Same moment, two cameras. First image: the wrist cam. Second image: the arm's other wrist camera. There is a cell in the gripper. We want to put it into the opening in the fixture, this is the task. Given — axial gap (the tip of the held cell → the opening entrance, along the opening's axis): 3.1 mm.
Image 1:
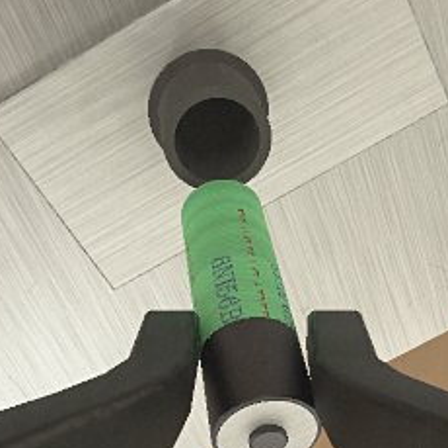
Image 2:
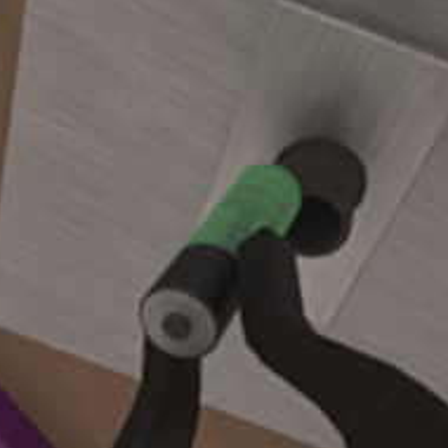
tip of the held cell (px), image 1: (221, 213)
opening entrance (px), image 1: (217, 140)
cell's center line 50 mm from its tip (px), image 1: (267, 435)
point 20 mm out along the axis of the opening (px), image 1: (230, 184)
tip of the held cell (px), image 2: (268, 193)
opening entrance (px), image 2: (308, 223)
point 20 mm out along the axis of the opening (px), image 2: (295, 281)
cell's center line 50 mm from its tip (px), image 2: (177, 324)
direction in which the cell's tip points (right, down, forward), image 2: [0.36, -0.51, 0.78]
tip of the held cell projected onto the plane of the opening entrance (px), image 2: (270, 185)
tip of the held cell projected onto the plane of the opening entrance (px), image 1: (219, 206)
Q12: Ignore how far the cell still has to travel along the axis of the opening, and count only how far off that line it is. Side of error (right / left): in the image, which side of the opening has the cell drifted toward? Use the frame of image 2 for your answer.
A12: Left
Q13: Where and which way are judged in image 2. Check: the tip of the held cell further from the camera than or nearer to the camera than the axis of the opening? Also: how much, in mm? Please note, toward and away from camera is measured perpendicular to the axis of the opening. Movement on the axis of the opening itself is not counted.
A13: nearer, 7.1 mm
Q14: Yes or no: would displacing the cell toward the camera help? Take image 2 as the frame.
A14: No
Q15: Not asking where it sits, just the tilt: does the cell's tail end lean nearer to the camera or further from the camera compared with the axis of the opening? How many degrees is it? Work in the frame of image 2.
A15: nearer, 6°
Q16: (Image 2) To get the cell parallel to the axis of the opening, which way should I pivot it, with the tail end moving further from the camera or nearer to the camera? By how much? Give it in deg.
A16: further, 6°
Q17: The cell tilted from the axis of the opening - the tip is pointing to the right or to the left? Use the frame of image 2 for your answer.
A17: right
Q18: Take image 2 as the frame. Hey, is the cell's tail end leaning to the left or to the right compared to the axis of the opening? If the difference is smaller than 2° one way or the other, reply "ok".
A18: left
